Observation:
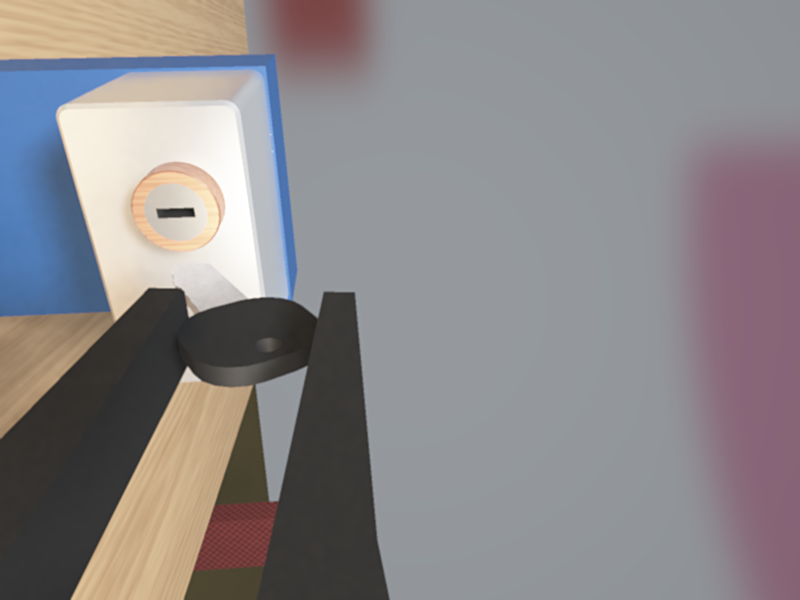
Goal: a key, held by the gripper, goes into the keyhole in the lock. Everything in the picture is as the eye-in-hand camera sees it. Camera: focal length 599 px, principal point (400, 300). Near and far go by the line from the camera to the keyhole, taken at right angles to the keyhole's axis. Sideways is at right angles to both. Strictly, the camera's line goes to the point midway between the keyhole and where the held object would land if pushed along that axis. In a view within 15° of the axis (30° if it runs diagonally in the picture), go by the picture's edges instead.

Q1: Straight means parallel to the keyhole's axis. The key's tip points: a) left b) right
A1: a
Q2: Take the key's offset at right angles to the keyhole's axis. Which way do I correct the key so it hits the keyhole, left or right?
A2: left
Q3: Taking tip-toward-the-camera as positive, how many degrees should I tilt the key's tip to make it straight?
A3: 22 degrees
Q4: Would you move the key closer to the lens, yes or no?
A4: No
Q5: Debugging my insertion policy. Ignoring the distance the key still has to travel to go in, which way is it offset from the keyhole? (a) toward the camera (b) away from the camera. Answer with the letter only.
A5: a
